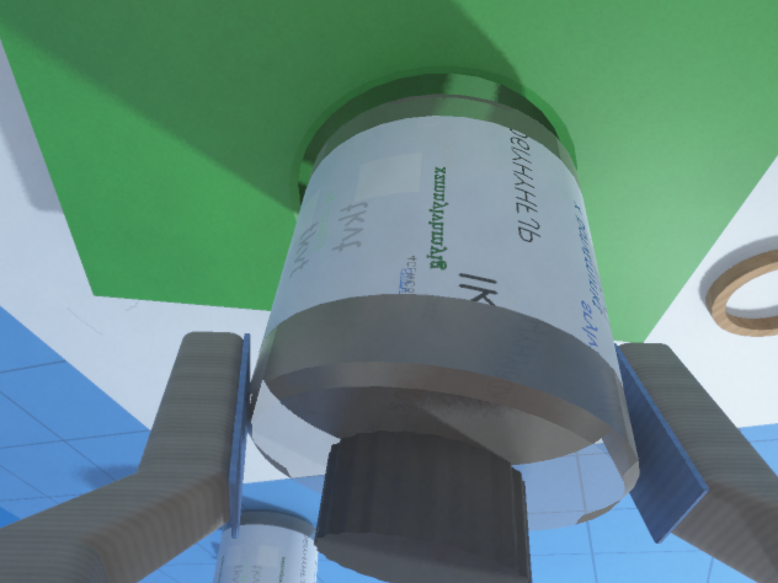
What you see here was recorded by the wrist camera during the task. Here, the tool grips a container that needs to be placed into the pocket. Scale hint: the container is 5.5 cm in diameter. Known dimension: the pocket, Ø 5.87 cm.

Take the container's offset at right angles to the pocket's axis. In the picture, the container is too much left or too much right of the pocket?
Too much right

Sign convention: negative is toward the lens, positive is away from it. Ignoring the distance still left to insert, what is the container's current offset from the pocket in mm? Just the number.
-2.5

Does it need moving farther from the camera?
Yes.

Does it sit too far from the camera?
No.

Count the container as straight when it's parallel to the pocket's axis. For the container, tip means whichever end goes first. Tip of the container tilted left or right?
Right

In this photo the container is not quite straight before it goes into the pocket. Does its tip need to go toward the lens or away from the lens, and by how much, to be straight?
Away from the lens, 4°
